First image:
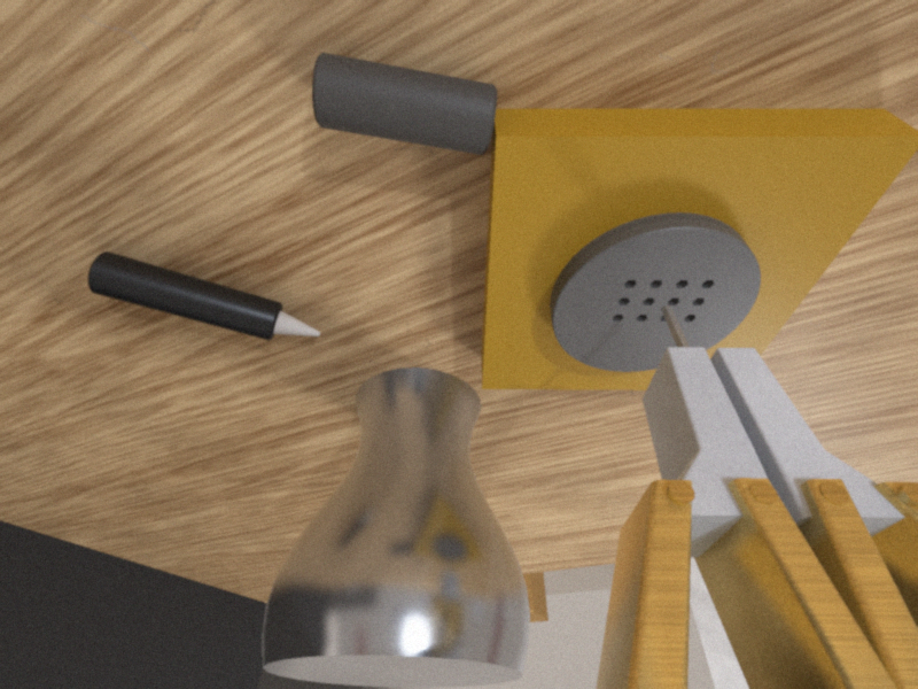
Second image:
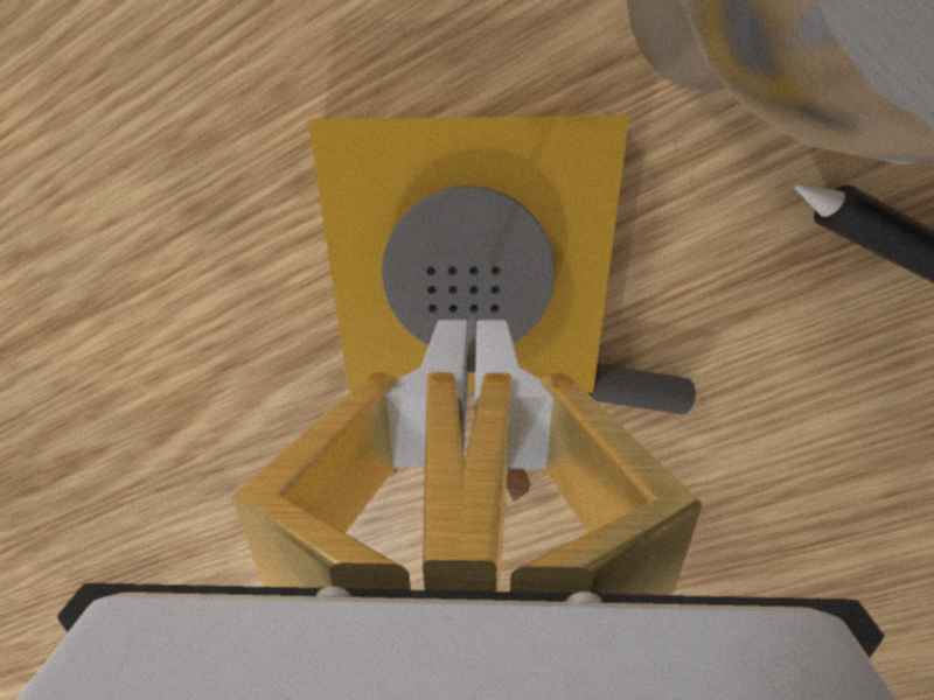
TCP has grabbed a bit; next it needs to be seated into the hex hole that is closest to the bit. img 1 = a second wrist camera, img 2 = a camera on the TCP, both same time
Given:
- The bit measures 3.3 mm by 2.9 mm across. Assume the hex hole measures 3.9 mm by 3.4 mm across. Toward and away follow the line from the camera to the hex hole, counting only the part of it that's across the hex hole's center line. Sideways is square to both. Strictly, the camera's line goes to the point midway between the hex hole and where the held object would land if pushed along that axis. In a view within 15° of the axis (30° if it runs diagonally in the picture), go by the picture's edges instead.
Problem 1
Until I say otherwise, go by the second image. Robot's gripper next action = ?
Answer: It's lined up and straight, so push it straight in.
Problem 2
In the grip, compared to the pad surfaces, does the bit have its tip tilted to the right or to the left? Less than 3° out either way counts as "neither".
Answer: neither
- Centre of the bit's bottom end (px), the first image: (666, 308)
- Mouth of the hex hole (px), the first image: (656, 284)
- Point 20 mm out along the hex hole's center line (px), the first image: (675, 329)
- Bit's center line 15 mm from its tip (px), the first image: (681, 344)
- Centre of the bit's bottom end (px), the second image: (473, 319)
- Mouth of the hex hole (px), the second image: (474, 308)
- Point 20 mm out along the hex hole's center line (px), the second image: (473, 329)
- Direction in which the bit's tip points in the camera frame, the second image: [0.03, -0.47, 0.88]
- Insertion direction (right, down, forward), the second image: [0.03, -0.45, 0.89]
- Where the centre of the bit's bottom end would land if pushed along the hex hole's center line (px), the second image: (474, 308)
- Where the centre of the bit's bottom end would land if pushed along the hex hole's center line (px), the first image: (655, 284)
